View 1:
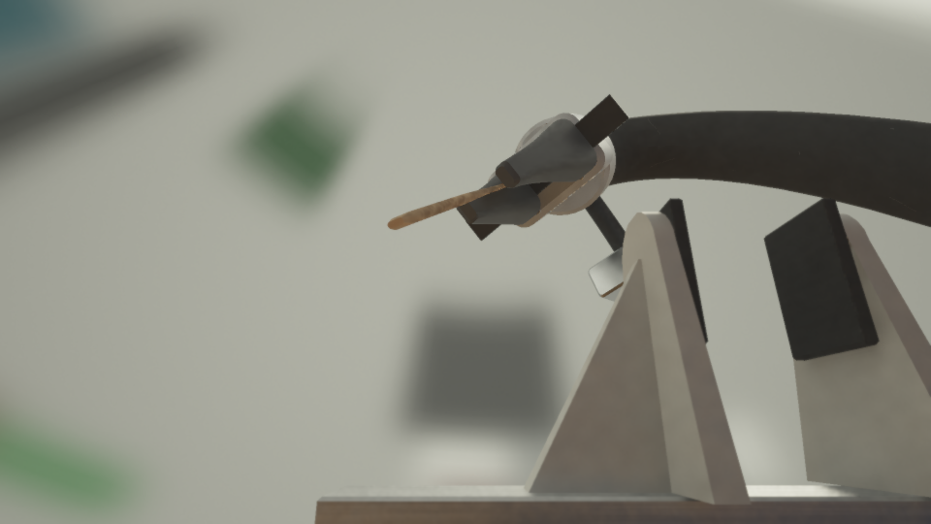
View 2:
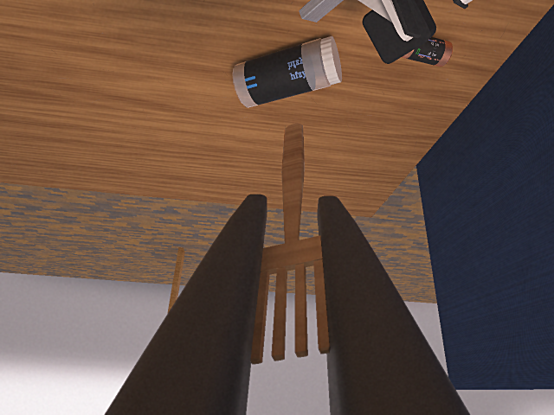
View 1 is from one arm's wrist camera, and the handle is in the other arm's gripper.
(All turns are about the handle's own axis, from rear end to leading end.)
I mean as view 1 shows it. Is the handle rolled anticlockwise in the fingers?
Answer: No

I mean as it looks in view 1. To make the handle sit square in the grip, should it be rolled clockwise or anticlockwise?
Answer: Anticlockwise
